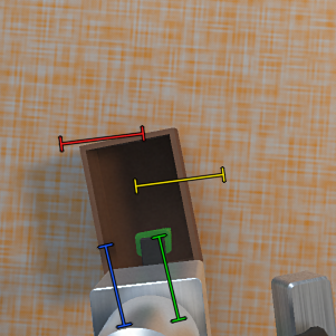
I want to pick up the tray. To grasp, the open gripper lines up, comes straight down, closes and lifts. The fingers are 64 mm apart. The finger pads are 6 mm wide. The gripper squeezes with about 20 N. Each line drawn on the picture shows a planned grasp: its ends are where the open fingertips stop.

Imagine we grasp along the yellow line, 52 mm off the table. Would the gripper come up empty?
Yes.
